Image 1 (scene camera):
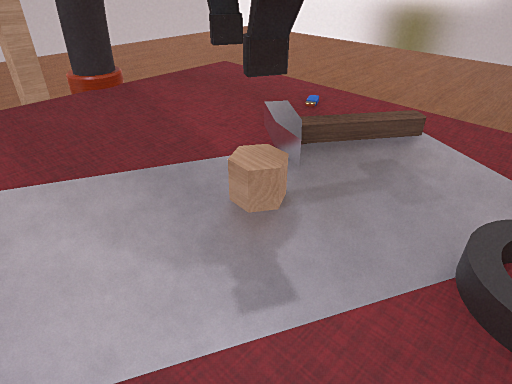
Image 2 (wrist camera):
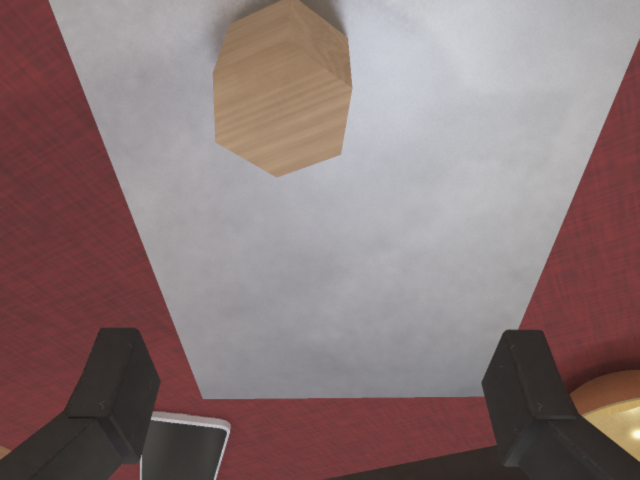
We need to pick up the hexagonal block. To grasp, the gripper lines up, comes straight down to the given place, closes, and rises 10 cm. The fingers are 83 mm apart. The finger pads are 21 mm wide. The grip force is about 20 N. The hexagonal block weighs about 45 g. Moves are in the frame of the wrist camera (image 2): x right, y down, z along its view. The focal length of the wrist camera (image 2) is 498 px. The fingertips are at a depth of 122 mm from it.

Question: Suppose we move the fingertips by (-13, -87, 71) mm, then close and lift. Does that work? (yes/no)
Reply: yes
